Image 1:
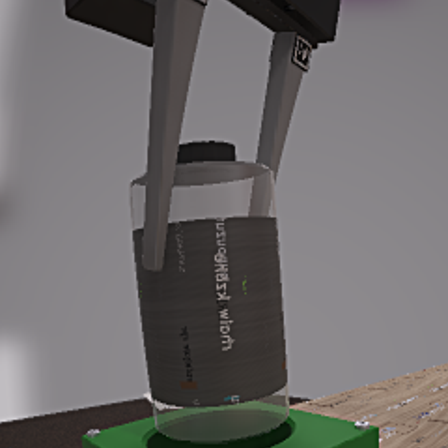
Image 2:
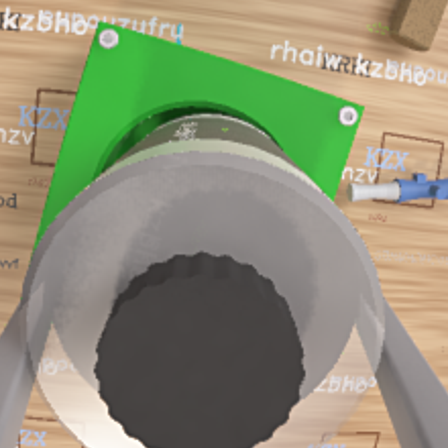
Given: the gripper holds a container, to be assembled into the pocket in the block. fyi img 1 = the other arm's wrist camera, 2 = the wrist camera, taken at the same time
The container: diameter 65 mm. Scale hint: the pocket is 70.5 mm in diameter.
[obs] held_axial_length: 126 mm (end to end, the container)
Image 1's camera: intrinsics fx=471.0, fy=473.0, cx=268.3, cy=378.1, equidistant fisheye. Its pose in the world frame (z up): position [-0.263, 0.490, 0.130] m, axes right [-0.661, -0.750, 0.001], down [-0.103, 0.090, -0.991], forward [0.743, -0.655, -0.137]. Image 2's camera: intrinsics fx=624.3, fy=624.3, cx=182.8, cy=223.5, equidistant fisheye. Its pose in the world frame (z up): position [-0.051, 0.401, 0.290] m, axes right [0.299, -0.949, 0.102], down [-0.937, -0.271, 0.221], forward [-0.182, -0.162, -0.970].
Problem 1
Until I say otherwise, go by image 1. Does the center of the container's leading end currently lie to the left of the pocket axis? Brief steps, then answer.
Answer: Leading end at (222, 419), pocket at (218, 430)
Gap along the axis ≈ 4.6 mm
Pushed straight in, it lands at (223, 428)
Its miss has a component of 5.4 px to the right
Scale that way ≈ 2.07 px/mm
Offset = 5.4 / 2.07 = 2.6 mm
So: no

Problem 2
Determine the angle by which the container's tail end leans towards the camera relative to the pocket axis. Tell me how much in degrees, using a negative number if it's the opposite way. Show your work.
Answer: If it were straight, the container would be seen about 74° from end-on
It's seen about 70° from end-on
Its tail end leans 74 - 70 = 4° nearer to the camera, so its leading end points further from the camera
So: 4

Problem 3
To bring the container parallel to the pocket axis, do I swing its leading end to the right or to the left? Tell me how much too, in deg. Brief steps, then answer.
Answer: Leading end at (222, 419)
50 mm back along its center line: (212, 315)
If it were straight, that would be at (211, 314)
The difference has a component of 0.1 px to the right
At about 2.17 px/mm, that's 0.1 / 2.17 = 0.0 mm
Its tail end leans asin(0.0 / 50) = 0° that way
So: 0°

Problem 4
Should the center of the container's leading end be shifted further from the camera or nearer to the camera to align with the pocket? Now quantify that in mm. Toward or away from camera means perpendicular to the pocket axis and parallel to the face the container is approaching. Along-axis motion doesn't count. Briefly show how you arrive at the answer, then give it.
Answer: Leading end at (222, 419), pocket at (218, 430)
Gap along the axis ≈ 4.6 mm
Pushed straight in, it lands at (223, 428)
Its miss has a component of 2.2 px further from the camera
Scale that way ≈ 0.63 px/mm
Offset = 2.2 / 0.63 = 3.5 mm
So: nearer, 3.5 mm

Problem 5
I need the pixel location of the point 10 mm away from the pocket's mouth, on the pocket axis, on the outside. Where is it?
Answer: (216, 410)

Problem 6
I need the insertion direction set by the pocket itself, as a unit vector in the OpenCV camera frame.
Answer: [0.08, 0.98, 0.21]

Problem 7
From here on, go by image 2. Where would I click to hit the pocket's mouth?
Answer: (194, 206)

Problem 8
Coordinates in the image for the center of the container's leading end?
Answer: (207, 207)

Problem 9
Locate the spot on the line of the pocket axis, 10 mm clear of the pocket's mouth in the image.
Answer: (194, 211)

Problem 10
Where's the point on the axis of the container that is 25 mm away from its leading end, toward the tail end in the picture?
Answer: (206, 224)

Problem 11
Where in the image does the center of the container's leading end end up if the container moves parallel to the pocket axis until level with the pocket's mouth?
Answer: (206, 205)
